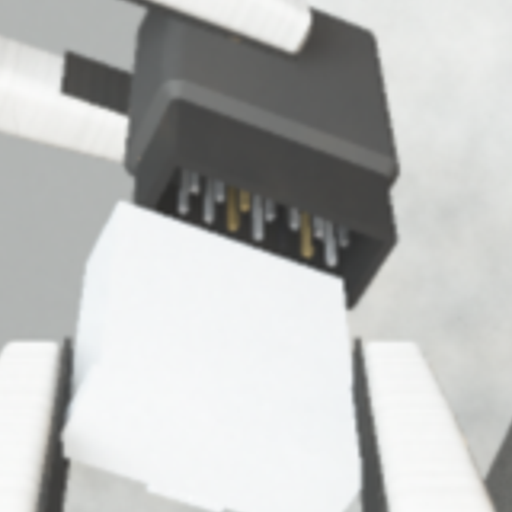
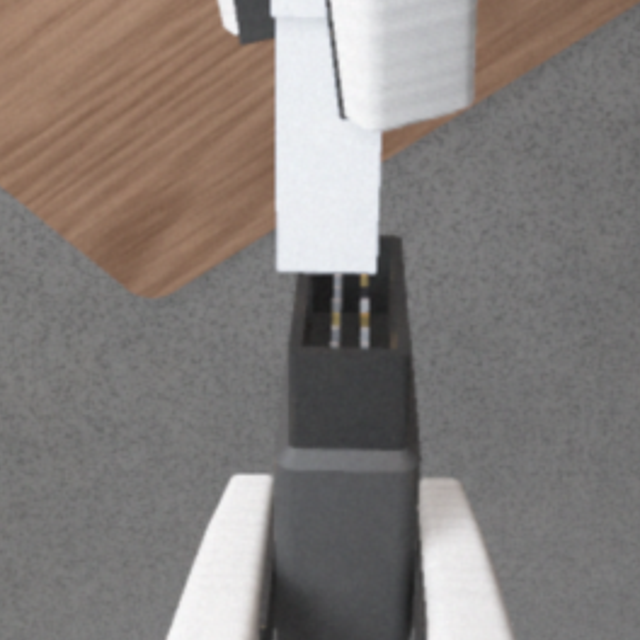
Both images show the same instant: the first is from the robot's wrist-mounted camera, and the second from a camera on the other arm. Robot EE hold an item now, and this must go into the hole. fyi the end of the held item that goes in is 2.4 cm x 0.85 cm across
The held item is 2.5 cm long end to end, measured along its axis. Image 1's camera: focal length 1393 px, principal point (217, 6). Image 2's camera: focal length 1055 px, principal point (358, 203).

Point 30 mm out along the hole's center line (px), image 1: (272, 449)
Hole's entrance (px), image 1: (264, 235)
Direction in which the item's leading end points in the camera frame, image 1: [0.01, -0.50, 0.87]
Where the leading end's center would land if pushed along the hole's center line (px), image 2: (329, 318)
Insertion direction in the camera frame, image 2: [-0.02, 0.92, 0.39]
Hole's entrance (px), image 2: (351, 288)
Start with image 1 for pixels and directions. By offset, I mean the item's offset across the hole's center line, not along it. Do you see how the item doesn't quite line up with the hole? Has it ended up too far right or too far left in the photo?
It's ended up too far left.
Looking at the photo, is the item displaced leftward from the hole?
Yes
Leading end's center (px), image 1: (215, 269)
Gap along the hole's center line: 11.1 mm
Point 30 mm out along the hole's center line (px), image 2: (357, 9)
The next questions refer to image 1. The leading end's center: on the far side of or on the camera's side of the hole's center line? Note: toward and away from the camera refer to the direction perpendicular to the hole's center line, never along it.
Camera's side
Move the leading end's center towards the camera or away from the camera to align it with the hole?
Away
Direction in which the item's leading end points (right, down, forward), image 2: [-0.02, 0.92, 0.39]
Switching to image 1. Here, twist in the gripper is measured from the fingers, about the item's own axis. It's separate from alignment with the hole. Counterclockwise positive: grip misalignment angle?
-24°
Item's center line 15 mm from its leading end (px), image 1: (213, 379)
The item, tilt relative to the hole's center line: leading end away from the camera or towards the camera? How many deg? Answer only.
0°
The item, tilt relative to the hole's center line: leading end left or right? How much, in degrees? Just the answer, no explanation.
0°
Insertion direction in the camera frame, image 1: [0.01, -0.50, 0.87]
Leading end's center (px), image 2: (330, 217)
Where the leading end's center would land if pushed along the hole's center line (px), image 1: (215, 200)
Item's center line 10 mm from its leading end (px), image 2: (331, 119)
